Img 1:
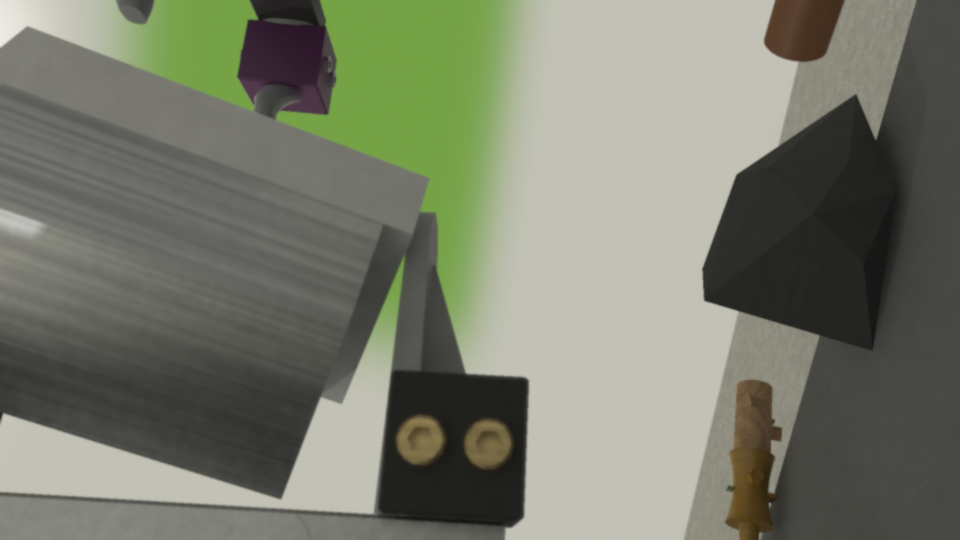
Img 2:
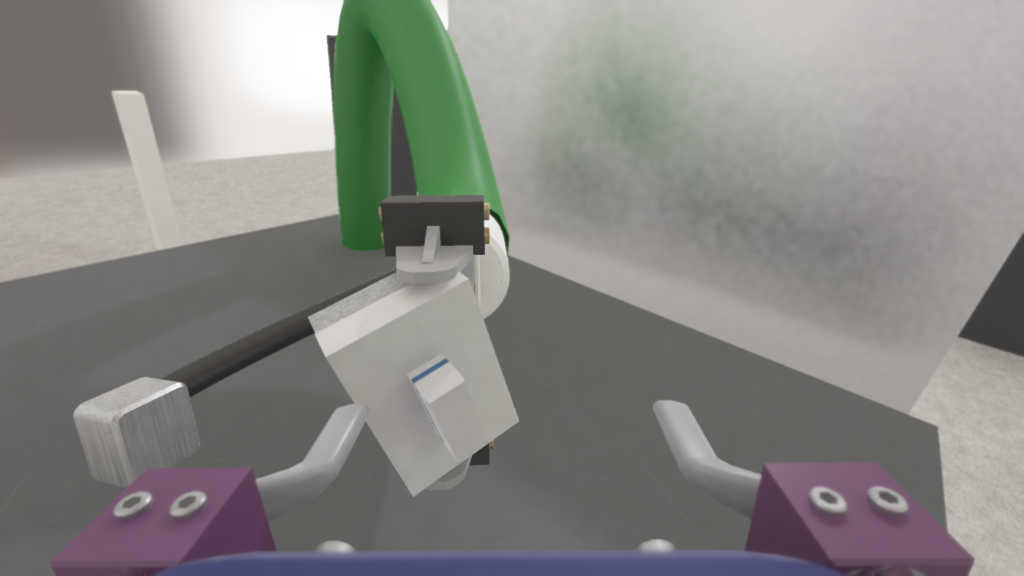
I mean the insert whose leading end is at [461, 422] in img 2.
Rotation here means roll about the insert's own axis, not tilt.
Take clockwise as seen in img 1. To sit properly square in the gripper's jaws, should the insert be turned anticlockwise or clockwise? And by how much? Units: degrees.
19.2° anticlockwise

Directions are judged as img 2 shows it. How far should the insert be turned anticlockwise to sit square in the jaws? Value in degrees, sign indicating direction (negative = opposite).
-19.2

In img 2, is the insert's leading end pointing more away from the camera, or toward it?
toward

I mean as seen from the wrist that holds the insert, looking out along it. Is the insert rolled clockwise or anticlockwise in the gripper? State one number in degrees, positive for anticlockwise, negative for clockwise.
-19.2

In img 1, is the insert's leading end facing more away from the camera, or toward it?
away
